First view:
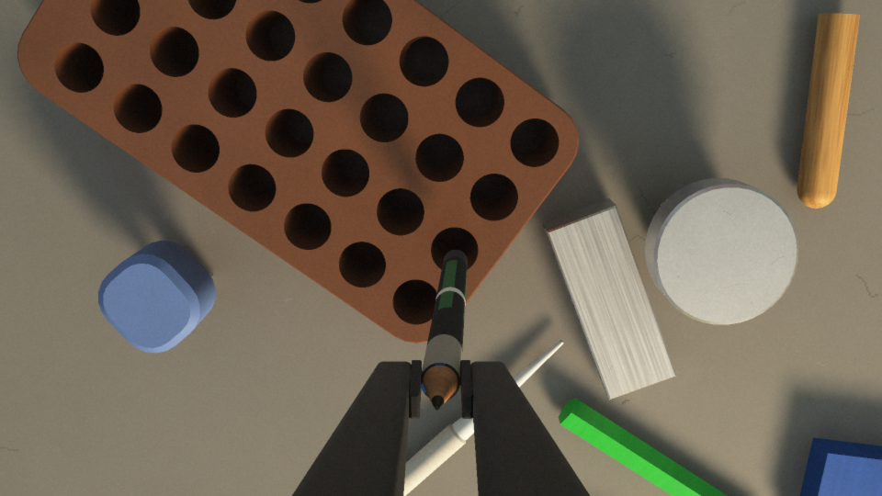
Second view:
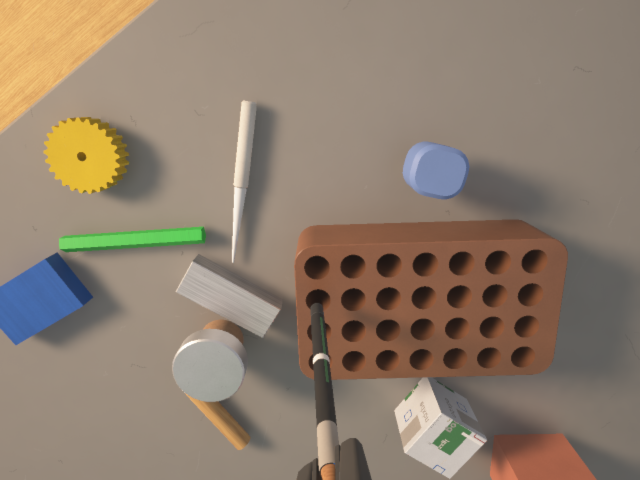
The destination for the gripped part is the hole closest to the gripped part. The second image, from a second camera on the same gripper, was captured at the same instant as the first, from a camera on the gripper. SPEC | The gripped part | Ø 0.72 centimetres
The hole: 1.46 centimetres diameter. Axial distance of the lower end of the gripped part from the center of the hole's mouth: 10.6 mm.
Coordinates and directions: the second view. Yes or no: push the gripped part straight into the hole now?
No. Tilt the gripped part's rear end 3° left, pivoting on its leading end. Then push it straight in.
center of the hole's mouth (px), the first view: [454, 250]
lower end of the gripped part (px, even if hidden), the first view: [455, 260]
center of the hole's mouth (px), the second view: [318, 300]
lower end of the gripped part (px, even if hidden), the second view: [316, 308]
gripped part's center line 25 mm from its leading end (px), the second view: [318, 330]
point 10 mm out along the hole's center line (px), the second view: [318, 308]
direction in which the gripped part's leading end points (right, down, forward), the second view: [-0.05, -0.30, 0.95]
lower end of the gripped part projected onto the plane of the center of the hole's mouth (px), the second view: [316, 299]
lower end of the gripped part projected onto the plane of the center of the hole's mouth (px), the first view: [455, 253]
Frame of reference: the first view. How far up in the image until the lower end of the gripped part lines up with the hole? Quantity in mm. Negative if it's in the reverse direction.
0.8
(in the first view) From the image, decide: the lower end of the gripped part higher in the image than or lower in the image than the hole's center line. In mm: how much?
0.8 mm lower
